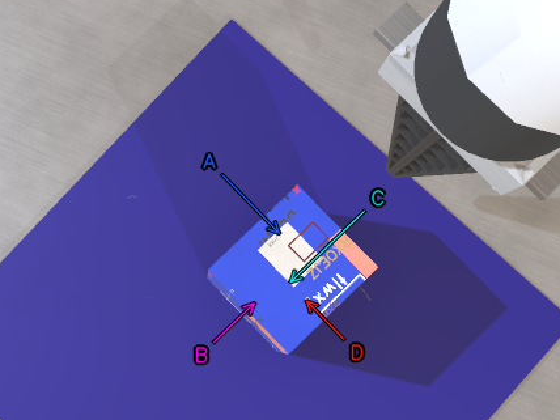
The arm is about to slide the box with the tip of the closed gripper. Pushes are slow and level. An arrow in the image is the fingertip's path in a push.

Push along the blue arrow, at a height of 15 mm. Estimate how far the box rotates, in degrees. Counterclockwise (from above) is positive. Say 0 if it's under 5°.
-9
